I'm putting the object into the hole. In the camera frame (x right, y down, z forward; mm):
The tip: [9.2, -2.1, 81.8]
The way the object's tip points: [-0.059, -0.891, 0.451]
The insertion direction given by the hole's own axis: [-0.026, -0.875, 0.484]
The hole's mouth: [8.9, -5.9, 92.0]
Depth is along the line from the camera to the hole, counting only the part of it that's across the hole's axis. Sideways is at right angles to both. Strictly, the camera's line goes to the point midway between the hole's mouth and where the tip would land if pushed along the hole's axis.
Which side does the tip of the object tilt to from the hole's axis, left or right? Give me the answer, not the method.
Left
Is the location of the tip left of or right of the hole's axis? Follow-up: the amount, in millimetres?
Right, 1 mm
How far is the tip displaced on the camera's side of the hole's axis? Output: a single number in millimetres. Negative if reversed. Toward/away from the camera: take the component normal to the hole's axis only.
7
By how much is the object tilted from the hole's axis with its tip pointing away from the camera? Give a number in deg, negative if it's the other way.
-2
